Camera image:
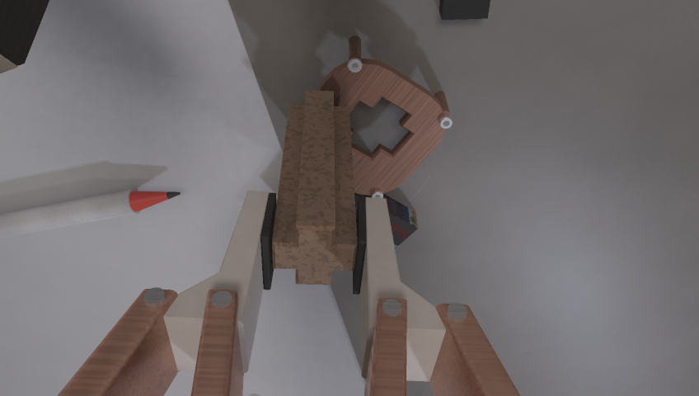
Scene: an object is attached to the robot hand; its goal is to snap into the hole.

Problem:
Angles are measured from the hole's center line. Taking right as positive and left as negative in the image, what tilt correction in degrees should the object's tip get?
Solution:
2°
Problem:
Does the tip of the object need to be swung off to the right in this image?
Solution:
Yes.
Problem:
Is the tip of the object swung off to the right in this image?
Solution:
No.
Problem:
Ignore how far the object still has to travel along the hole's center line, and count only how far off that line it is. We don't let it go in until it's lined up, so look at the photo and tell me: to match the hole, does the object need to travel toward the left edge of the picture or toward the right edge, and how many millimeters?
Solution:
Toward the right edge, 24 mm
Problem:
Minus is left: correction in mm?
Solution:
24 mm
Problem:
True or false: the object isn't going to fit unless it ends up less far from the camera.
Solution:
False
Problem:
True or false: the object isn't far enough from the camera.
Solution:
True
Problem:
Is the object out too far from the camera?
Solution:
No
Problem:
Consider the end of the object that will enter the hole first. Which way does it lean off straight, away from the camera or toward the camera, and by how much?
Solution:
Away from the camera, 2°
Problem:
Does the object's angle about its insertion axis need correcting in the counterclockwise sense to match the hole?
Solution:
No.
